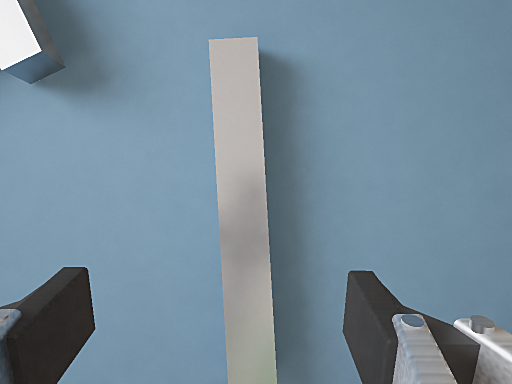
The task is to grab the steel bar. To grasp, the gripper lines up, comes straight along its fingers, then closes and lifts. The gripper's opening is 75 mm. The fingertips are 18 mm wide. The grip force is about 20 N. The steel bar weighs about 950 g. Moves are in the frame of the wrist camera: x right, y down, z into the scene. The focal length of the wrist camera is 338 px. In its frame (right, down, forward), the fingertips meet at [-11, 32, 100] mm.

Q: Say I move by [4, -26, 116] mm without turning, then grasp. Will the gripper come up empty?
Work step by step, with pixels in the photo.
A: Open fingertips: [187, 201] and [304, 203]
Their height above the table: 13 mm
Way in: clear.
The fingers overlap it by 8 mm from their tips.
Width at the pads: 31 mm
Once gripped, the pads press on it head-on.
Weight: about 950 g
Center of mass: [243, 211]
The pads can hold that.
Answer: No.

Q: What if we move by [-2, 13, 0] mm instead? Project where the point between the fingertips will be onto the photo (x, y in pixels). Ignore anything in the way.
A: [211, 344]

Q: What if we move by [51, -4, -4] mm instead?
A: [394, 290]

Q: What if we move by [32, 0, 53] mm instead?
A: [302, 263]

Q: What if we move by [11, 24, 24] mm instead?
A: [256, 345]

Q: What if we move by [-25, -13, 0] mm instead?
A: [134, 257]

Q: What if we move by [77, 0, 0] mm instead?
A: [476, 300]

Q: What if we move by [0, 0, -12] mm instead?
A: [213, 316]
